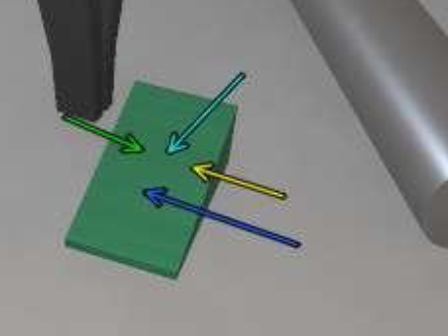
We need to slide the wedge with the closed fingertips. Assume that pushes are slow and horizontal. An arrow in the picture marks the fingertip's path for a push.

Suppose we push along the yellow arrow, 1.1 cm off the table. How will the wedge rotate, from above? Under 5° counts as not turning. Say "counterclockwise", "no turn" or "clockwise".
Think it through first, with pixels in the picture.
The push goes from [283, 196] to [194, 167].
In the picture, it goes mostly left.
The center of mass is at [161, 168]. Projected to the push's height, it's at [162, 159].
The push's line passes through the center of mass.
Pushing left, through the center of mass, slides it with almost no turn.
Answer: no turn
